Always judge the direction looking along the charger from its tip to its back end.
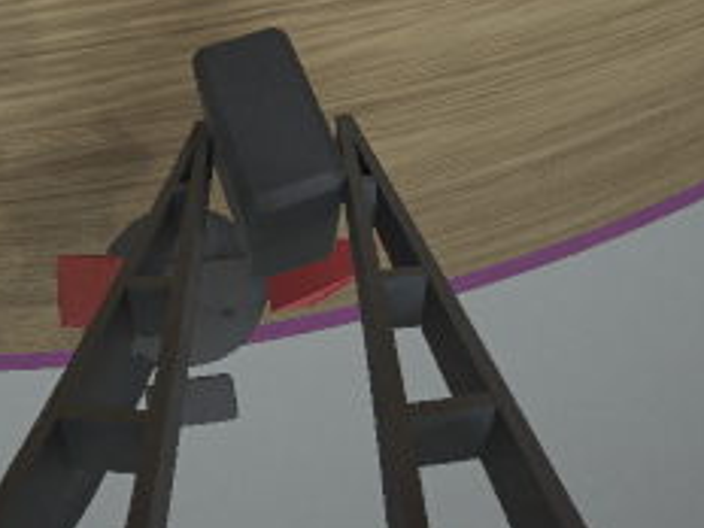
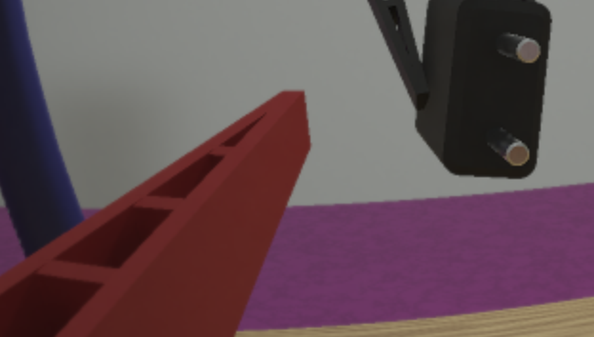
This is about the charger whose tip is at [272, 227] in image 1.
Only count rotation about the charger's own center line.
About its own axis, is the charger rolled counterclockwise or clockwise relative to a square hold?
Clockwise
